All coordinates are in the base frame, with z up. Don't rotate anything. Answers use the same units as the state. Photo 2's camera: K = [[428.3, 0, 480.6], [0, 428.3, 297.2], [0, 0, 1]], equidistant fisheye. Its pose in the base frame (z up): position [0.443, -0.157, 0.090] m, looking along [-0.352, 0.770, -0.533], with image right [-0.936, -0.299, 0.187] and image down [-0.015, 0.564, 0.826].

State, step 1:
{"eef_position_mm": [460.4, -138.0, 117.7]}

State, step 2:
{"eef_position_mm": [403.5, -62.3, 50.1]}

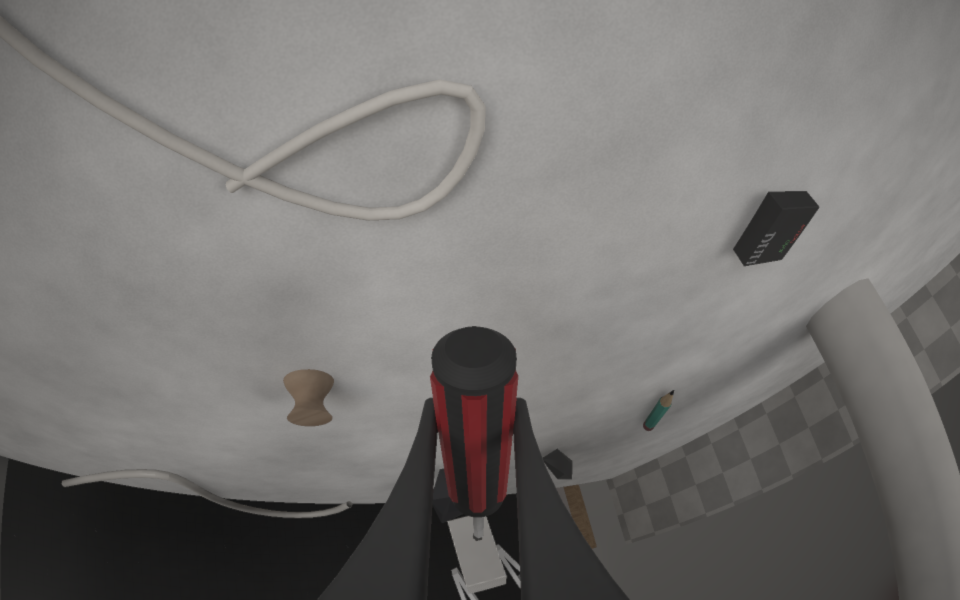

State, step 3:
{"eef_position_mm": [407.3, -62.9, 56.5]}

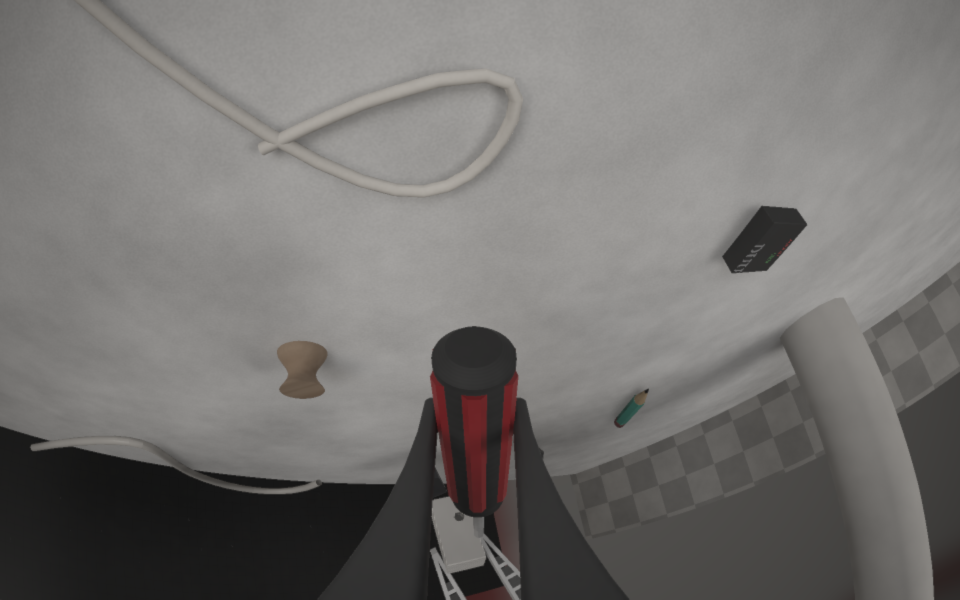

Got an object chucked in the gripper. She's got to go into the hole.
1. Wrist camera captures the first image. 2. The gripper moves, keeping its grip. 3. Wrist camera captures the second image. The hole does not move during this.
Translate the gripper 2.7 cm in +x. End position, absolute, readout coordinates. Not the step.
[434.3, -62.9, 56.5]
